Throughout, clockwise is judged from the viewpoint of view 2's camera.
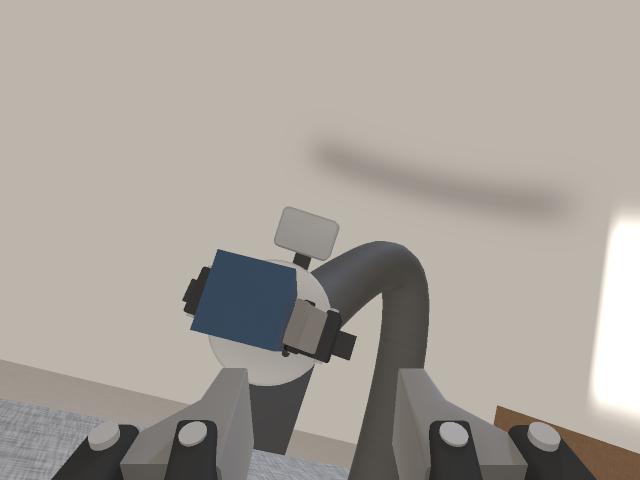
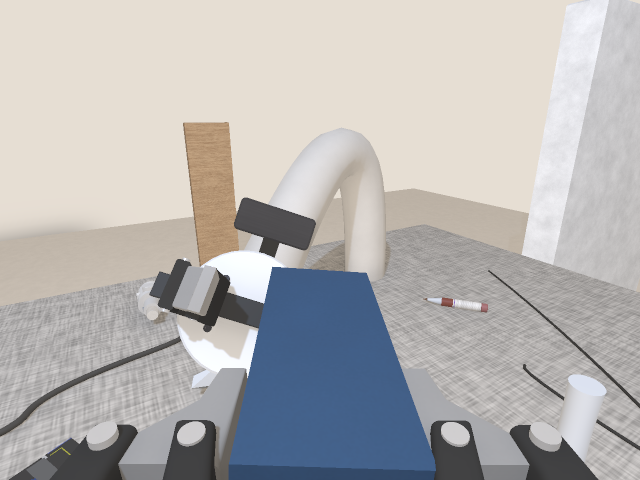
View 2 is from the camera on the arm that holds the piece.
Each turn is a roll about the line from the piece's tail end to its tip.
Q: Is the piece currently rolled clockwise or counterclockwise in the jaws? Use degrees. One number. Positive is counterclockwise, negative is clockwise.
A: -5
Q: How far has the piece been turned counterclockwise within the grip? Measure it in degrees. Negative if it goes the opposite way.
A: -5
